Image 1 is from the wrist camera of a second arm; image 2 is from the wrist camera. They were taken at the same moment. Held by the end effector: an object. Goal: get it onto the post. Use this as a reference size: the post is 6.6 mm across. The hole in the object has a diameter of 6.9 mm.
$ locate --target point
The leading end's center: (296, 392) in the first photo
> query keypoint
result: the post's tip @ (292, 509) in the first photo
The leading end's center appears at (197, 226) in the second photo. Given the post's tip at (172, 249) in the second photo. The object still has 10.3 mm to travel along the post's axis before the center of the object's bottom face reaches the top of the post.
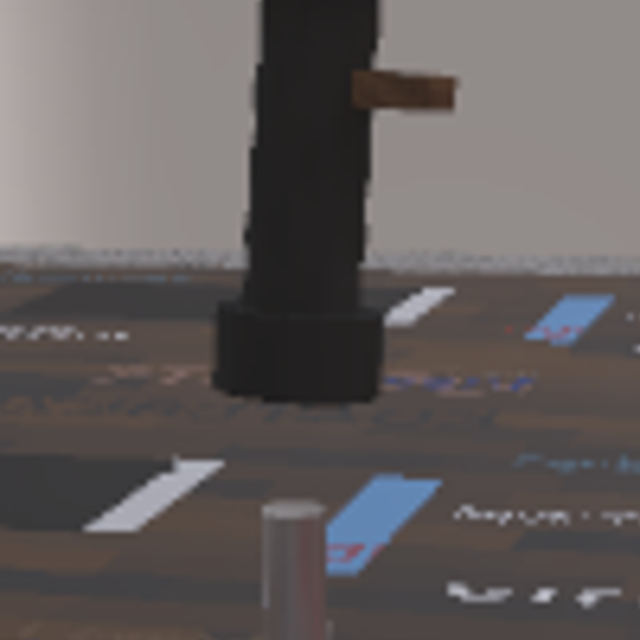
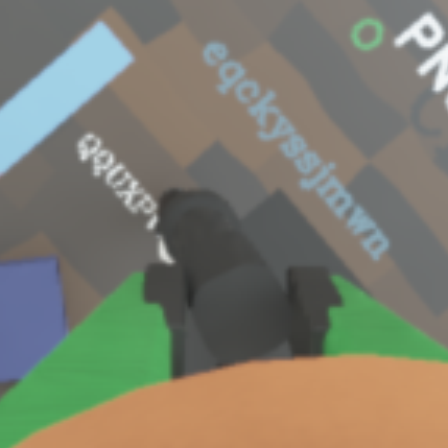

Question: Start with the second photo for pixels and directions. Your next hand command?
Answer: Swing the object's rear end 6° left, pivoting on its leading end. Shift the object 6.0 mm left and 8.0 mm down in the image. Then slide it straight on.
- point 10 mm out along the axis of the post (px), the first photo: (290, 414)
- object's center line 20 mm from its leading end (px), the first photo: (307, 204)
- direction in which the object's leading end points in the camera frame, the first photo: [-0.07, 0.98, 0.17]
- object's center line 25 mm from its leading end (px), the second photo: (210, 251)
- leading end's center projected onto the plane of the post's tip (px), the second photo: (197, 217)
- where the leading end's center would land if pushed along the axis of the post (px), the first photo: (298, 486)
